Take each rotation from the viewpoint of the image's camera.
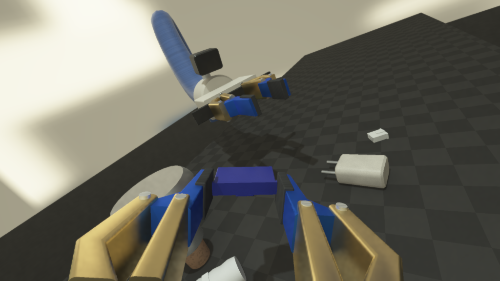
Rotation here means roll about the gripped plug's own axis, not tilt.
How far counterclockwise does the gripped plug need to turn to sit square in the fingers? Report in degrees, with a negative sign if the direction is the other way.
-4
